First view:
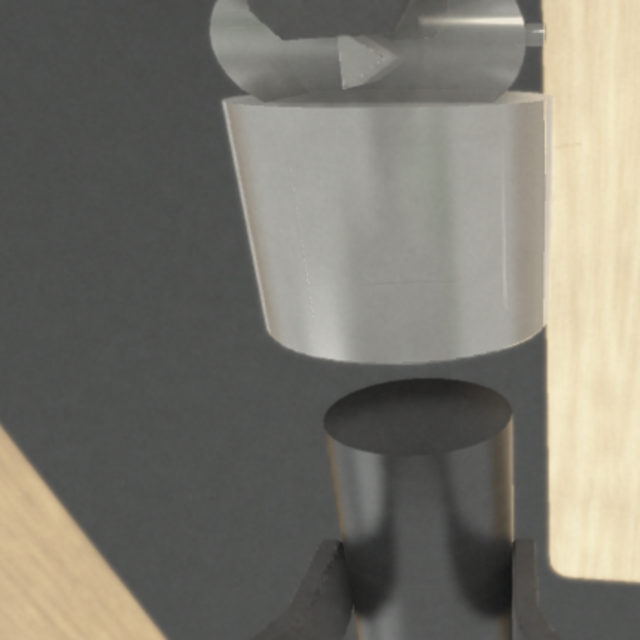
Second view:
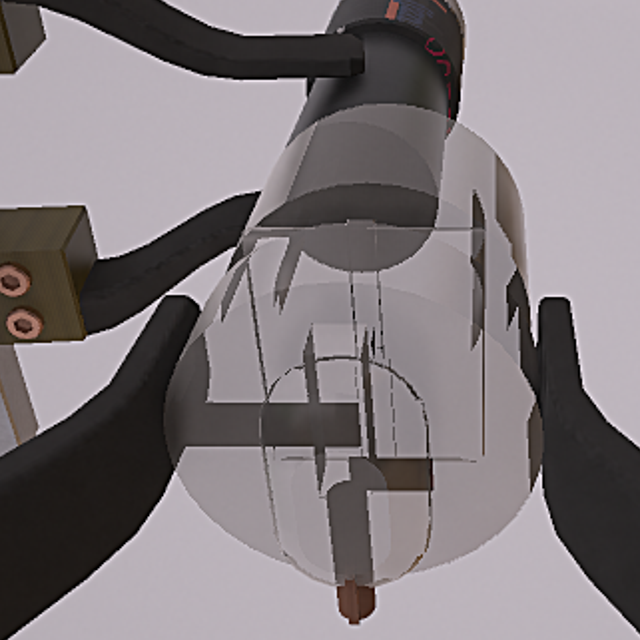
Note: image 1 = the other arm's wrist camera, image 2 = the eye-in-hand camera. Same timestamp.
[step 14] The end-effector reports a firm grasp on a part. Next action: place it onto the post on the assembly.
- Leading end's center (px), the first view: (411, 315)
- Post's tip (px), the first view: (418, 412)
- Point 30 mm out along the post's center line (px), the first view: (395, 135)
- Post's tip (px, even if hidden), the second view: (355, 200)
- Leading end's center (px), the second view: (393, 228)
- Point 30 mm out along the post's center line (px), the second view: (325, 316)
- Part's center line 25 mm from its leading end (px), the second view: (374, 334)
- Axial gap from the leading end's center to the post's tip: 10.0 mm
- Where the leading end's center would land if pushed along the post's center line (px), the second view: (399, 195)
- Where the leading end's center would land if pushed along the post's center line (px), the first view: (417, 393)
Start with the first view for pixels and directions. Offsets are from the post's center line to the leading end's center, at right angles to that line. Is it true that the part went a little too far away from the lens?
Yes
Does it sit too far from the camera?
Yes.
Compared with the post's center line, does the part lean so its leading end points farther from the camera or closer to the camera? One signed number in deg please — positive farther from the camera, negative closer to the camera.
0.0
